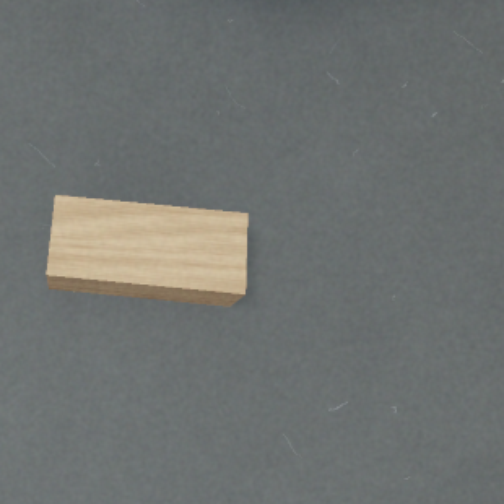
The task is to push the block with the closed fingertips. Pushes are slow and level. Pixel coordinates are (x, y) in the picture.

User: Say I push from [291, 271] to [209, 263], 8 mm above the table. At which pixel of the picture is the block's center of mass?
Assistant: [144, 252]

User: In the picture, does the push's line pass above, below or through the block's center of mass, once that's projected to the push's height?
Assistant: Through it

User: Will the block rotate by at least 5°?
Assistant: No
